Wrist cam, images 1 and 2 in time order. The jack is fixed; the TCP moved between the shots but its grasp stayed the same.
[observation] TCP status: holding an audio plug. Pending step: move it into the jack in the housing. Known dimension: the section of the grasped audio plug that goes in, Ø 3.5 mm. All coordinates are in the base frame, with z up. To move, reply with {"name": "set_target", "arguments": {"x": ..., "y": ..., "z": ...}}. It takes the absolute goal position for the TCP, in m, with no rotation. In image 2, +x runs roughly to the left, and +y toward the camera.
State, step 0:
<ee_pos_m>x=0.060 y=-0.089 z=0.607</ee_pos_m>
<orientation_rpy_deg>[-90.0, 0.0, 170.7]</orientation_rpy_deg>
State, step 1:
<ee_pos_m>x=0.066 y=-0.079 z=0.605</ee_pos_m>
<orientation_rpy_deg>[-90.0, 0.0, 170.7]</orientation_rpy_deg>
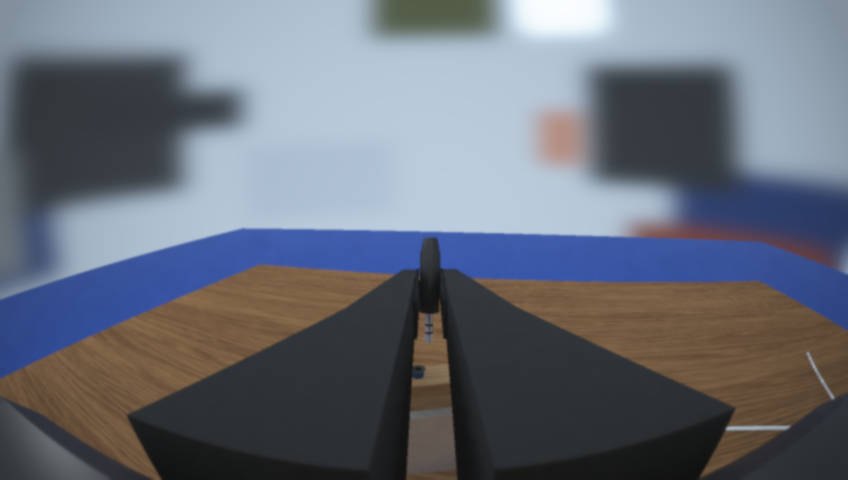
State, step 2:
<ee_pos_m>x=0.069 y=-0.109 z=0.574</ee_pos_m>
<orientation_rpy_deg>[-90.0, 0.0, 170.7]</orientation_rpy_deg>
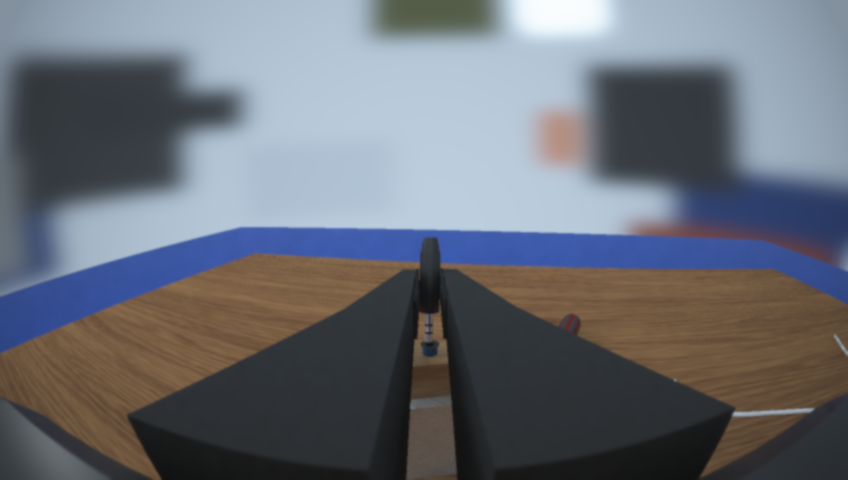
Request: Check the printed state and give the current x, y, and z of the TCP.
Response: x=0.069 y=-0.109 z=0.574
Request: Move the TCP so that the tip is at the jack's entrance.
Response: {"name": "set_target", "arguments": {"x": 0.069, "y": -0.108, "z": 0.574}}
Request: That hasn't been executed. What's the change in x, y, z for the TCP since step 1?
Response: x=0.003 y=-0.030 z=-0.031
